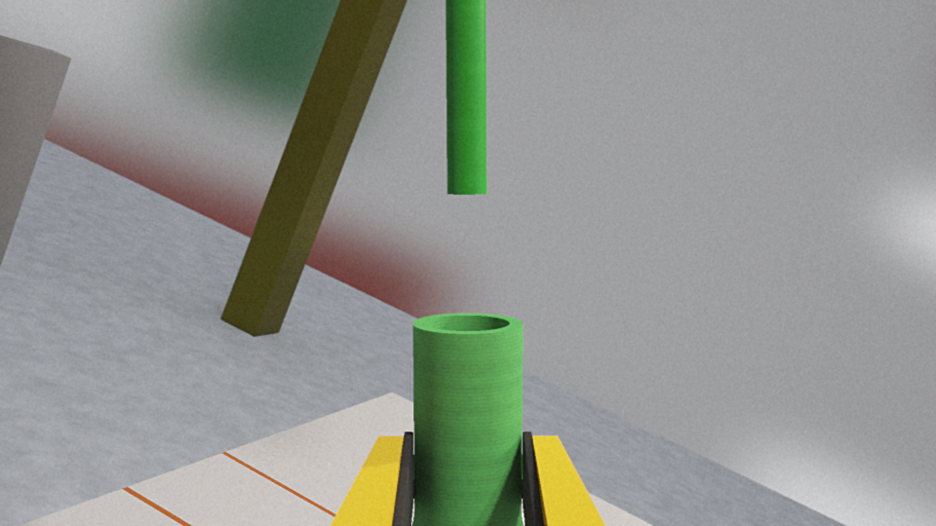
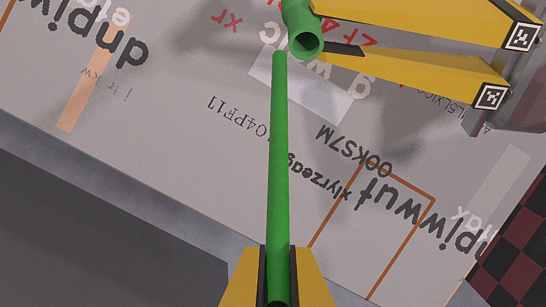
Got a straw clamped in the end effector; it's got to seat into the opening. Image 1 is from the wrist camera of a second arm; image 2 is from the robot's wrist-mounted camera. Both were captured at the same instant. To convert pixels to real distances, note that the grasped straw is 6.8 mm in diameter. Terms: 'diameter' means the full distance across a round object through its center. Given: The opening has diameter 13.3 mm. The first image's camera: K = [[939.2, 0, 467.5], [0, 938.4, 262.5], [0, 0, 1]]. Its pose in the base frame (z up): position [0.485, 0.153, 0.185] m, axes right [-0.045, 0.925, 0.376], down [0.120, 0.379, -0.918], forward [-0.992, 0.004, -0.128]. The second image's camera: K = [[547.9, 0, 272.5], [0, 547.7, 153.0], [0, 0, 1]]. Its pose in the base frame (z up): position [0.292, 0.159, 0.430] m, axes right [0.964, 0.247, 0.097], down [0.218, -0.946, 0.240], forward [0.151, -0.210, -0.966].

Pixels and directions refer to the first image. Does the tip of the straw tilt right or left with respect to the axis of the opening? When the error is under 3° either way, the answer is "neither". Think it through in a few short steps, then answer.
Tip at (466, 193)
20 mm back along its center line: (466, 75)
If it were straight, that would be at (466, 75)
The difference has a component of 0.7 px left
At about 5.94 px/mm, that's 0.7 / 5.94 = 0.1 mm
Its tail end leans asin(0.1 / 20) = 0° that way
=> neither
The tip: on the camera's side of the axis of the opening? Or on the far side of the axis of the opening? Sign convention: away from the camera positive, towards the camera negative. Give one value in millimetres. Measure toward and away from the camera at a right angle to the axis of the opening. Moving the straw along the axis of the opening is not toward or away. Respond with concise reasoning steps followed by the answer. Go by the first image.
The first image: tip at (466, 193), opening at (467, 323)
The second image: tip at (279, 56), opening at (306, 44)
Let g be the gap along the axis, d the offset away from the first image's camera, and s the offset to the right in the first image
s ≈ -0.2 mm
In the first image it looks 22.1 mm out along the axis: 0.98 g + 0.19 d = 22.1
In the second image it looks -12.9 mm across the axis (right is positive): -0.93 d + 0.37 s = -12.9
Solving: g = 19.9 mm, d = 13.8 mm
=> 13.8
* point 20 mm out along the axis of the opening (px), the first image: (467, 197)
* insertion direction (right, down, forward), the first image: [0.00, 0.99, 0.13]
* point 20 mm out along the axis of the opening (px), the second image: (308, 62)
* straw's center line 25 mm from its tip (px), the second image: (279, 82)
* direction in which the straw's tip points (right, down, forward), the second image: [0.01, -0.58, 0.81]
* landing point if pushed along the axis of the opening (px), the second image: (279, 39)
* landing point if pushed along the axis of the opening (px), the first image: (466, 308)
